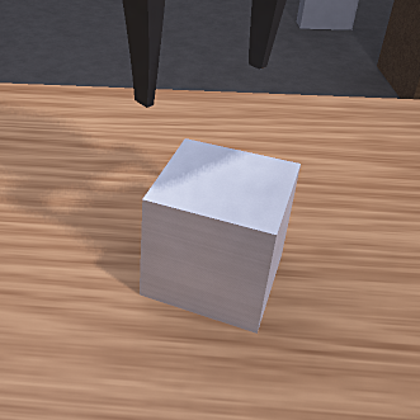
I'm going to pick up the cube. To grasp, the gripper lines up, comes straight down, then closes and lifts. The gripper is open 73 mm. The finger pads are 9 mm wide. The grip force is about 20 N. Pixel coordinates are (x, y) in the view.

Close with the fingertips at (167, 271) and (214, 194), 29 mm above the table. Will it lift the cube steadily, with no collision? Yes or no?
Yes
